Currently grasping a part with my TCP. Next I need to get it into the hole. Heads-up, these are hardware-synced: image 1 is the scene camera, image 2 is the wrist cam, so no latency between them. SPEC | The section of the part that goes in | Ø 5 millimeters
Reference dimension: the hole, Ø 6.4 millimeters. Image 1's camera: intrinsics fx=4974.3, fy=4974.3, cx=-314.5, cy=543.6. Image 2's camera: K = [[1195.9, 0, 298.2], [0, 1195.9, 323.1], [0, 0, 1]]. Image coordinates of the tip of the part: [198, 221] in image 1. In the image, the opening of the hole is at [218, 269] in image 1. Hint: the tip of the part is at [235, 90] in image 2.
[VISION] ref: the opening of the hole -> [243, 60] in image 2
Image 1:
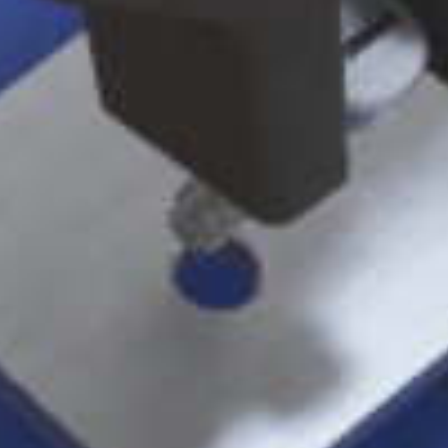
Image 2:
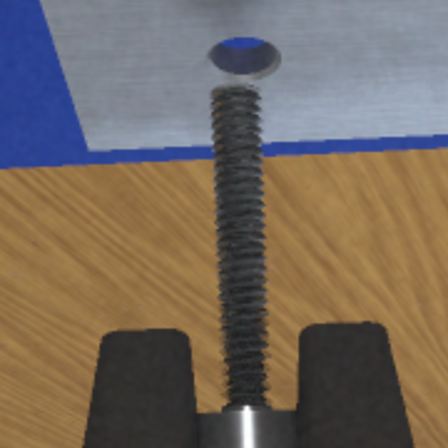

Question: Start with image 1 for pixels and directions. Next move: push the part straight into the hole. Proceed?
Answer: Not yet. Tilt the part's back end 14° left and 11° away from the camera, pivoting on its leading end. Shift the part 2.1 mm right and 0.5 mm toward the camera. Then guide it straight in.
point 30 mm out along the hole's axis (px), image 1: [269, 24]
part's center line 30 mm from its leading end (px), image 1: [337, 66]
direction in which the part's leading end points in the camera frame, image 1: [-0.21, 0.28, 0.94]
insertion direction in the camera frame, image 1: [-0.02, 0.50, 0.87]
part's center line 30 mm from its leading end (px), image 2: [247, 408]
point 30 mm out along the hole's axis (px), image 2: [254, 346]
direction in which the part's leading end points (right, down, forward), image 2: [-0.04, -1.00, 0.09]
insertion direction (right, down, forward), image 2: [-0.05, -0.92, 0.38]
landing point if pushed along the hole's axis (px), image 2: [233, 48]
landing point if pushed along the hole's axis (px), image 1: [190, 257]
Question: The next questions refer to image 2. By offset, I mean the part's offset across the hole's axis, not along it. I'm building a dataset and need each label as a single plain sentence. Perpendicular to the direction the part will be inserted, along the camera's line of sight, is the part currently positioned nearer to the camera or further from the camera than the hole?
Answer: It is positioned nearer to the camera.
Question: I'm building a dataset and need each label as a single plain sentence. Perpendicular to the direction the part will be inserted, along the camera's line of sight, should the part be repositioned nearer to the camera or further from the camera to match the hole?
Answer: It should be repositioned further from the camera.
